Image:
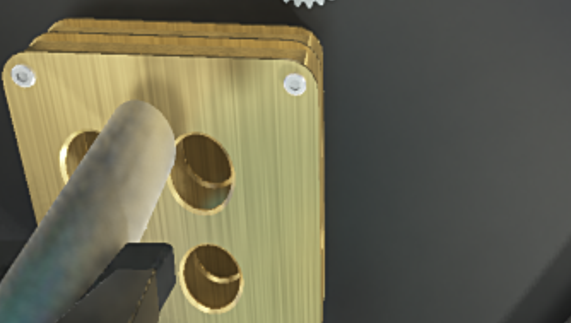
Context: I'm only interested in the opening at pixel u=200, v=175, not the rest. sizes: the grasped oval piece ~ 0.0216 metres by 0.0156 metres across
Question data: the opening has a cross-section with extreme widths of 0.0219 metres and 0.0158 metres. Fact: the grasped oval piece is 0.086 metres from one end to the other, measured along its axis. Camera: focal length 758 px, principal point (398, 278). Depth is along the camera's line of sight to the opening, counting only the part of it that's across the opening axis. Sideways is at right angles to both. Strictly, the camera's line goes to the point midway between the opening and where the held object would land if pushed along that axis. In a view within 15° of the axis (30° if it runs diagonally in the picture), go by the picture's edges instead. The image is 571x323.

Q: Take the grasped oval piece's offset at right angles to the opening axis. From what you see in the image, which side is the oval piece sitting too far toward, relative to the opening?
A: The left
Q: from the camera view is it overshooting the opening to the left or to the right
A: to the left
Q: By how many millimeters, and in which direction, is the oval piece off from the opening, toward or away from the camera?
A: 5.6 mm toward the camera
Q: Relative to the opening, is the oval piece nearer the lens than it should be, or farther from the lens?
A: Nearer
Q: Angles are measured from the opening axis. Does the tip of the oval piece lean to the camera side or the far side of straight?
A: It leans to the camera side, by 2°.
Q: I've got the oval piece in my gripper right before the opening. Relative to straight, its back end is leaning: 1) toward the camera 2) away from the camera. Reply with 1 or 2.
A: 2
